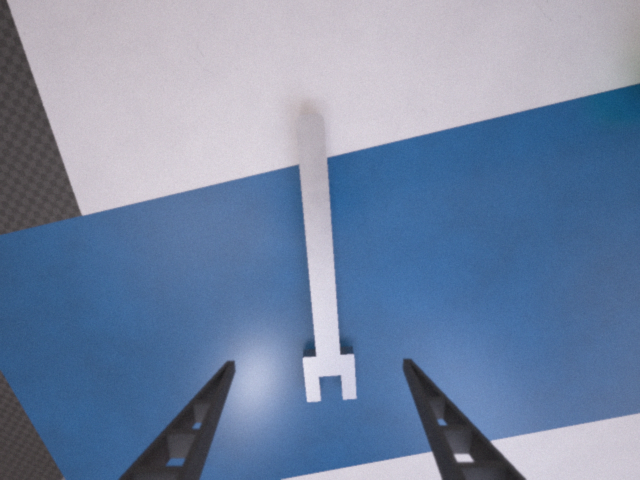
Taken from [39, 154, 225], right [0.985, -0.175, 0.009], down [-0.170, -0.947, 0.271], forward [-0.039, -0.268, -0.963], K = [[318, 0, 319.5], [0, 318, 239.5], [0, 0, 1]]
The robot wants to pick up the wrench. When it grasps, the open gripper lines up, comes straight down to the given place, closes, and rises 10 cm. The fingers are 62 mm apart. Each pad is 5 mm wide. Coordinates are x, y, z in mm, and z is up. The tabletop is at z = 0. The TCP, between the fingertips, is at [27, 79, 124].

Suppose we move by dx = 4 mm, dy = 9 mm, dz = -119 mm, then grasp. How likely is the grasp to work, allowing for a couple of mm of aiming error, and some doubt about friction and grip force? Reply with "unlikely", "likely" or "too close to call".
likely

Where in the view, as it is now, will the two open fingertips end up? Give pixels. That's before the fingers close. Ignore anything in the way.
[277, 247] and [363, 246]

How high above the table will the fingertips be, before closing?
6 mm

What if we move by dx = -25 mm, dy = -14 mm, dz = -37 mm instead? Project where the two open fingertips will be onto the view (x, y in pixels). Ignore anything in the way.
[211, 349] and [336, 348]

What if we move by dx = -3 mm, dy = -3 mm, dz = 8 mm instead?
[222, 388] and [400, 386]
